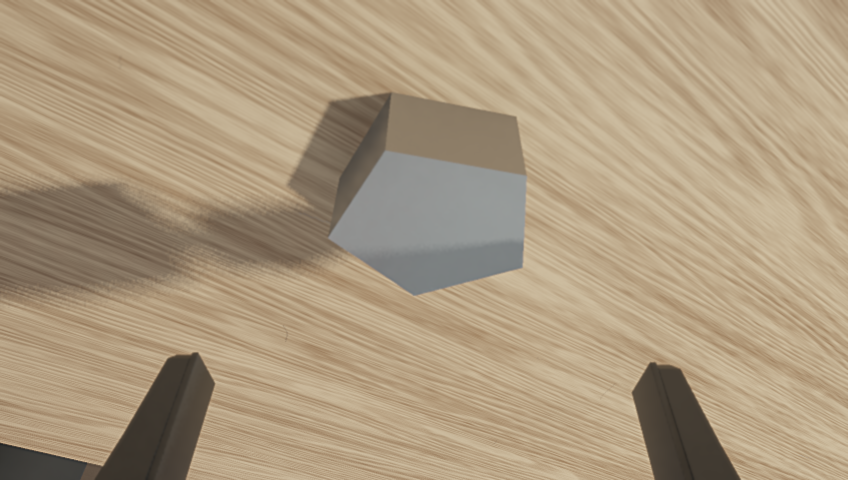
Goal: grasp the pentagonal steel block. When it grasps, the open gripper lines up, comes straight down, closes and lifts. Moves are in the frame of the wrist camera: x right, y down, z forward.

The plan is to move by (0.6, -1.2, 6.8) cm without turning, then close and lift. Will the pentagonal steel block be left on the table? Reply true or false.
true

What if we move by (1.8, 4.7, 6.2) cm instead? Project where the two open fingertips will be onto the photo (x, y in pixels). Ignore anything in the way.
(326, 458) and (619, 464)

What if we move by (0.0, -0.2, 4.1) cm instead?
(259, 331) and (587, 338)

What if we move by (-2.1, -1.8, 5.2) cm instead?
(207, 278) and (514, 284)

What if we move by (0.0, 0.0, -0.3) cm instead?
(202, 370) and (645, 380)
